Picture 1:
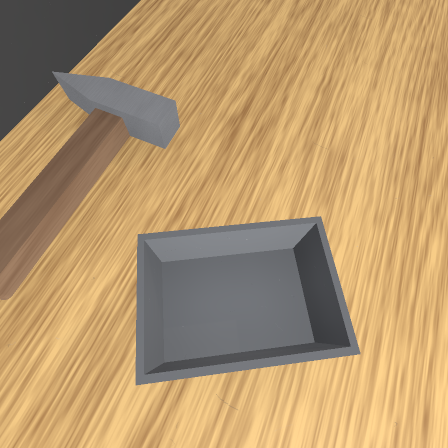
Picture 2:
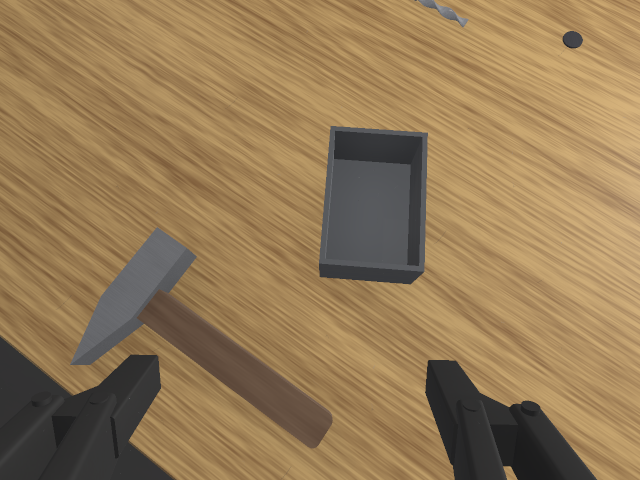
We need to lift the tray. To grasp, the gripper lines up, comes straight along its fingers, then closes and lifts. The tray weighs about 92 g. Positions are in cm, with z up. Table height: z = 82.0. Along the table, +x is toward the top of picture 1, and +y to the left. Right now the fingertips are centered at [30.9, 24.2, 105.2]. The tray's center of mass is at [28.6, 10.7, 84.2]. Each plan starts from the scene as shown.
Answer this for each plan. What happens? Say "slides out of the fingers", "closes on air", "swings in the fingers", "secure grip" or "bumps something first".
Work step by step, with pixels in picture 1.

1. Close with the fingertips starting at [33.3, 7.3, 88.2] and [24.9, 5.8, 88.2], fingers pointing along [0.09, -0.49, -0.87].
Open fingertips: [296, 207] and [348, 367]
Their height above the table: 6.2 cm
Way in: clear.
Between the pads: nothing. They close 0.4 cm short of it.
Answer: closes on air

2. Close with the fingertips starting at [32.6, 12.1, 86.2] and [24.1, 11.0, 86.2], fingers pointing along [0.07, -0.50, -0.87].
Open fingertips: [215, 229] and [236, 379]
Their height above the table: 4.2 cm
Way in: clear.
The fingers overlap it by 1.9 cm from their tips.
Width at the pads: 7.6 cm
Once gripped, the pads press on it head-on.
Weight: about 92 g
Center of mass: [236, 297]
The pads can hold that.
Answer: secure grip

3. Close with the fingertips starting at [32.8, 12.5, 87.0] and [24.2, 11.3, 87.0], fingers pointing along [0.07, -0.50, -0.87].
Open fingertips: [210, 222] and [230, 378]
Their height above the table: 5.0 cm
Way in: clear.
The fingers overlap it by 1.0 cm from their tips.
Width at the pads: 7.6 cm
Once gripped, the pads press on it head-on.
Weight: about 92 g
Center of mass: [236, 297]
The pads can hold that.
Answer: secure grip

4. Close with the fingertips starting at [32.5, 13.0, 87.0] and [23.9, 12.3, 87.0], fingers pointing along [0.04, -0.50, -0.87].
Open fingertips: [202, 226] and [210, 387]
Their height above the table: 5.0 cm
Way in: clear.
The fingers overlap it by 0.9 cm from their tips.
Width at the pads: 7.7 cm
Once gripped, the pads press on it head-on.
Weight: about 92 g
Center of mass: [236, 297]
The pads can hold that.
Answer: secure grip

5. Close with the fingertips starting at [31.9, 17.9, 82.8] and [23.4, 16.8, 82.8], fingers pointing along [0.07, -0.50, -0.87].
Open fingertips: [139, 253] and [141, 382]
Their height above the table: 0.8 cm
Way in: clear.
Between the pads: nothing. They close 0.5 cm to the side of it.
Answer: closes on air

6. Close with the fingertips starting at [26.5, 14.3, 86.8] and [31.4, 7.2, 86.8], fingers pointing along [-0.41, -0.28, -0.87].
Open fingertips: [175, 330] and [295, 245]
Their height above the table: 4.8 cm
Way in: a finger hits the tray at [288, 225].
Answer: bumps something first
